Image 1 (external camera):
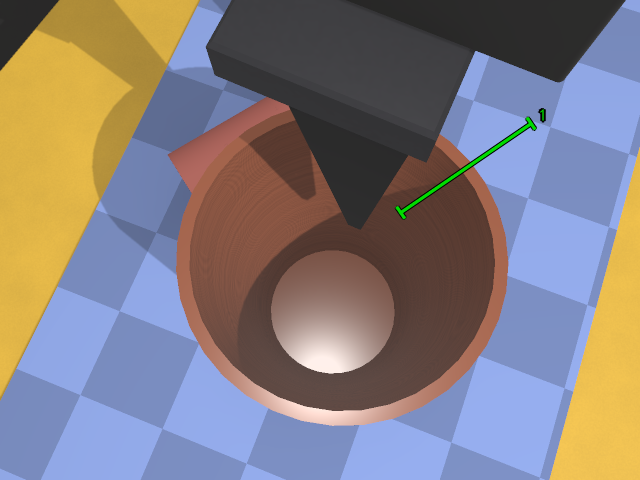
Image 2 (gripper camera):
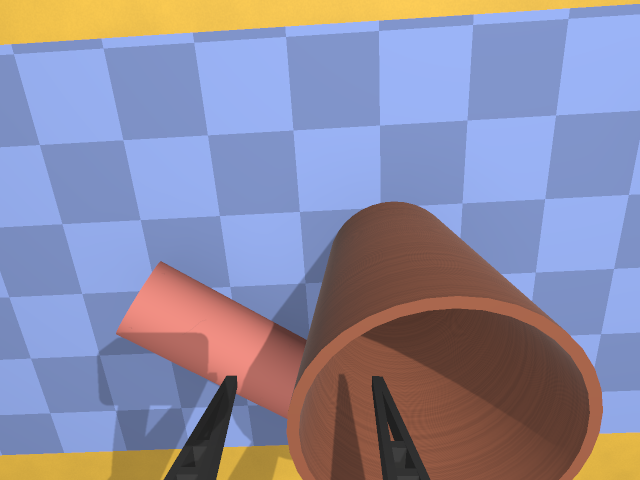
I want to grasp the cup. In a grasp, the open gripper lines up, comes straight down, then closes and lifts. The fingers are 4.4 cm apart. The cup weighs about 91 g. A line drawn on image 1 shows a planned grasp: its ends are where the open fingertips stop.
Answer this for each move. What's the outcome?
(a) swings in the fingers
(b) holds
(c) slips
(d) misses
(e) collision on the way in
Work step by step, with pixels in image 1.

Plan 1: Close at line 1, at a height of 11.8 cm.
Open fingertips: [400, 212] and [531, 123]
Way in: clear.
Between the pads: nothing. They close 0.5 cm short of it.
Answer: d
